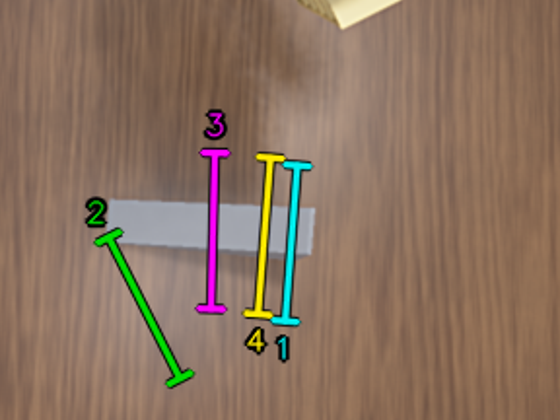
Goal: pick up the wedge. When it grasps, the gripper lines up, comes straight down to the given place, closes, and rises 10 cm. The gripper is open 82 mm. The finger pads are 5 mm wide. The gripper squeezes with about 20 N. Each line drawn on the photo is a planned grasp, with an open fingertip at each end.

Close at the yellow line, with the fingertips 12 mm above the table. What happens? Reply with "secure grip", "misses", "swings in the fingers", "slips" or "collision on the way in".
secure grip
